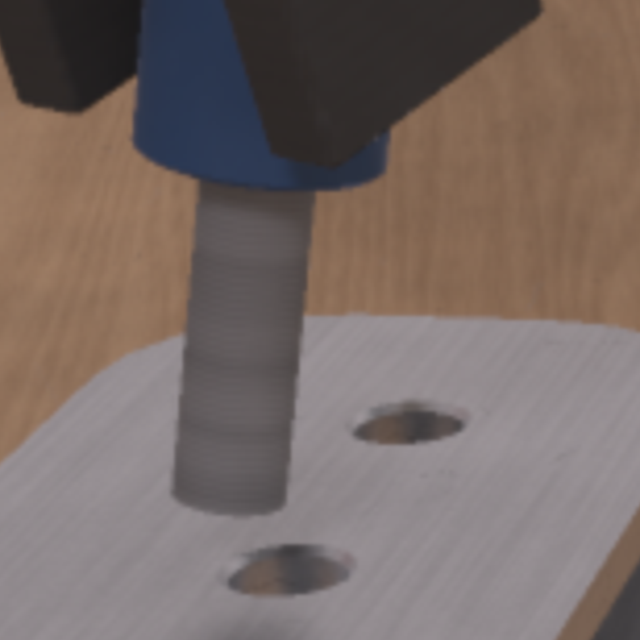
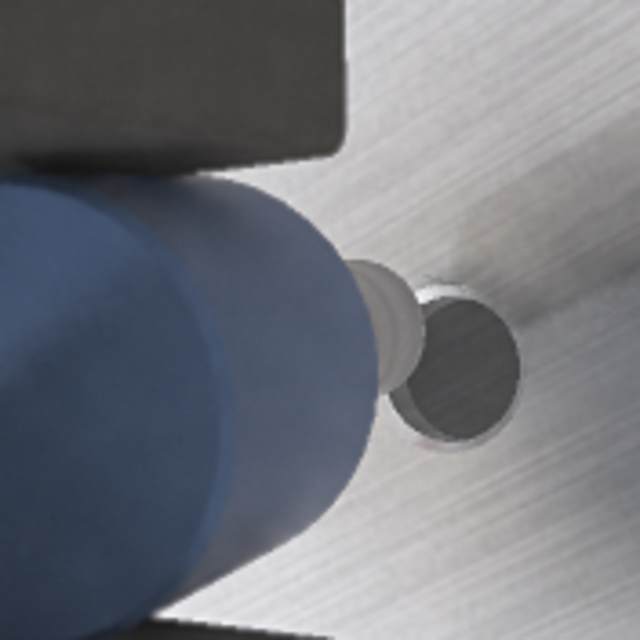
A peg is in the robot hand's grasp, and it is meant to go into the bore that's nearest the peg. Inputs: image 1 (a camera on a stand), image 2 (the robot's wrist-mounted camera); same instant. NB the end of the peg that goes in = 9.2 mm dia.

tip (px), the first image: (228, 497)
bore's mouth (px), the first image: (287, 569)
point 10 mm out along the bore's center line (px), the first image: (277, 456)
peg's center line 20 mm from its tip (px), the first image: (250, 262)
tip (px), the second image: (356, 329)
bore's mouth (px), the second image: (446, 368)
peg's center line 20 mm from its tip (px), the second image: (251, 356)
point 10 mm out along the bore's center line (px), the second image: (385, 367)
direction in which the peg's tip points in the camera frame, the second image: [0.40, -0.09, 0.91]
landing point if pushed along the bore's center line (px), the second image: (400, 332)
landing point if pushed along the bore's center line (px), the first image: (236, 576)
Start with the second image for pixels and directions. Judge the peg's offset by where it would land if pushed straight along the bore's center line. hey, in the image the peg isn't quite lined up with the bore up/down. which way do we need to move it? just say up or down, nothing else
down
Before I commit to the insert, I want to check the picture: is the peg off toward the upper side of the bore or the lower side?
It's off toward the upper side in the picture.
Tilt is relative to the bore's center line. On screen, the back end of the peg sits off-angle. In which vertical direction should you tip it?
Up
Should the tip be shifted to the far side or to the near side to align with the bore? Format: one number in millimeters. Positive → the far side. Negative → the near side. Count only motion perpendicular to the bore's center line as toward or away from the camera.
-3.5
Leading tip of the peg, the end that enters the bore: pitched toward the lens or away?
Away
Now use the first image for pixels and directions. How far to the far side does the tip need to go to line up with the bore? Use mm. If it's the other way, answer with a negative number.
0.5
